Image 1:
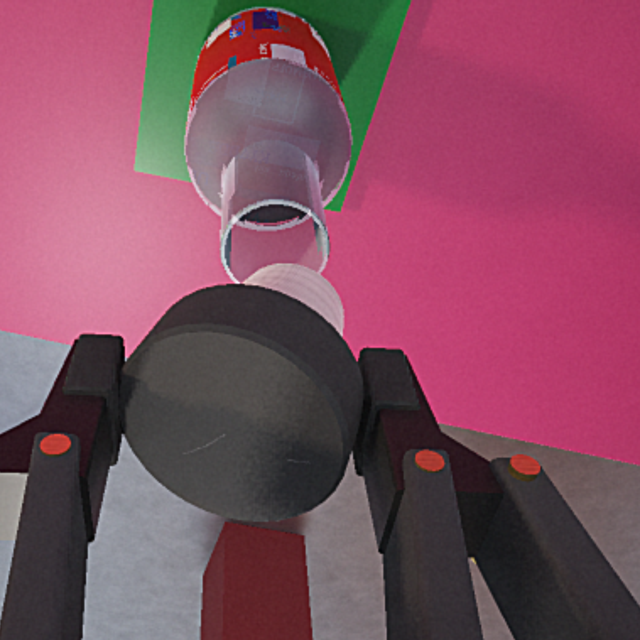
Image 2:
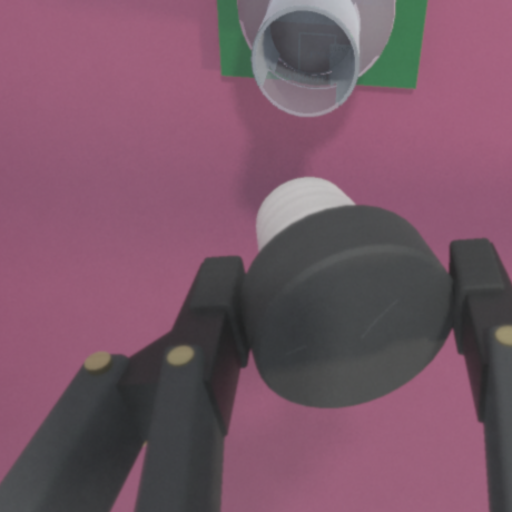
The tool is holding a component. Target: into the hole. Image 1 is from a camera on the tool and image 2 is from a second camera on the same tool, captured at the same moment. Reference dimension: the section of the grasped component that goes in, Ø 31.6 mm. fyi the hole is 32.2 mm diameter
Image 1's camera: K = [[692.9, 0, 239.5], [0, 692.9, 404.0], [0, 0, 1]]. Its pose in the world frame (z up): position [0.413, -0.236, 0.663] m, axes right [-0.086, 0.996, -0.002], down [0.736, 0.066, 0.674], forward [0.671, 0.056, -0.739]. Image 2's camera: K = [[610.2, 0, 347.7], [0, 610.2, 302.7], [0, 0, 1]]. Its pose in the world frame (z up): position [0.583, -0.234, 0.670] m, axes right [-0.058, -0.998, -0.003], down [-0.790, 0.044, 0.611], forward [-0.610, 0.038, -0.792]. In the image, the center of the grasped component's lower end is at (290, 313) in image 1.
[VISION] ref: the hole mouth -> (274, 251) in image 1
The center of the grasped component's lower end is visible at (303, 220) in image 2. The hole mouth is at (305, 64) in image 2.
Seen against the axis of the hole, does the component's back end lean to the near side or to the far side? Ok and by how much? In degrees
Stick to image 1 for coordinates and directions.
7° to the near side
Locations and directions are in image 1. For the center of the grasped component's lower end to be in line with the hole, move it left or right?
left
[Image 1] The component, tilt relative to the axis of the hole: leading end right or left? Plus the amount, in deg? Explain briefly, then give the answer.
Leading end at (290, 313)
30 mm back along its center line: (252, 385)
If it were straight, that would be at (298, 401)
The difference has a component of 44.3 px left
At about 5.08 px/mm, that's 44.3 / 5.08 = 8.7 mm
Its back end leans asin(8.7 / 30) = 17° that way, so its leading end points right
So: 17° right
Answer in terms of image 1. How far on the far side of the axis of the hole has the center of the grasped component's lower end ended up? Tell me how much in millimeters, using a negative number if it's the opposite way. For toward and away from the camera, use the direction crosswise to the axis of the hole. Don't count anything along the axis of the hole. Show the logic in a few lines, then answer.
Image 1: leading end at (290, 313), hole at (274, 251)
Image 2: leading end at (303, 220), hole at (305, 64)
Let g be the gap along the axis, d the offset away from image 1's camera, and s the offset to the right in image 1
s ≈ 2.8 mm
In image 1 it looks 14.2 mm out along the axis: 0.5 g + 0.87 d - 0.01 s = 14.2
In image 2 it looks 37.2 mm out along the axis: 0.29 g - 0.84 d + 0.45 s = 37.2
Solving: g = 64.3 mm, d = -20.6 mm
So: -20.6
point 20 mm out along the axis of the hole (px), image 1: (277, 285)
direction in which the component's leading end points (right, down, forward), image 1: [0.30, -0.57, 0.76]
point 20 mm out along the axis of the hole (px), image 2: (301, 84)
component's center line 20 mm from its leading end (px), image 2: (325, 264)
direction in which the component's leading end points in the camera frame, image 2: [-0.31, -0.62, 0.72]
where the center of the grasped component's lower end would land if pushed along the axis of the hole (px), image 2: (315, 126)
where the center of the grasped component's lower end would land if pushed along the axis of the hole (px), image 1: (279, 189)
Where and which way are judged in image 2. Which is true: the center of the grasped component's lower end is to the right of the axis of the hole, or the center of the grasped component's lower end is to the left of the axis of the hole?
right
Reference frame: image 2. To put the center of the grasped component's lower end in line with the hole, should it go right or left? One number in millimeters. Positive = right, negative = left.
-6.2
